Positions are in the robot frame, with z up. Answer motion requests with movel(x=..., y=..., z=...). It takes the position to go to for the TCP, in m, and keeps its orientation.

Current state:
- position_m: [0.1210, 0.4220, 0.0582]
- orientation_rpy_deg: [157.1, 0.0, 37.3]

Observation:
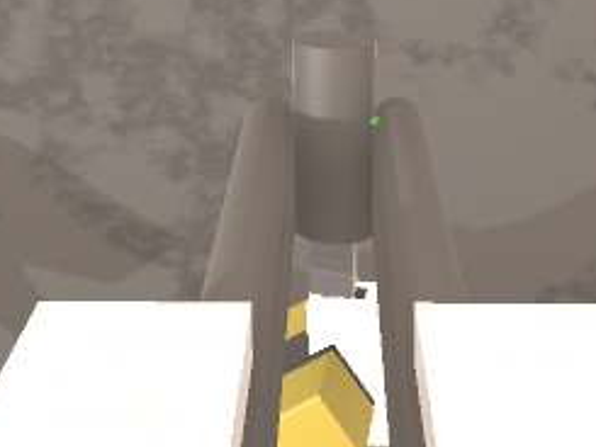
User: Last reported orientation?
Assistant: [157.1, 0.0, 37.3]
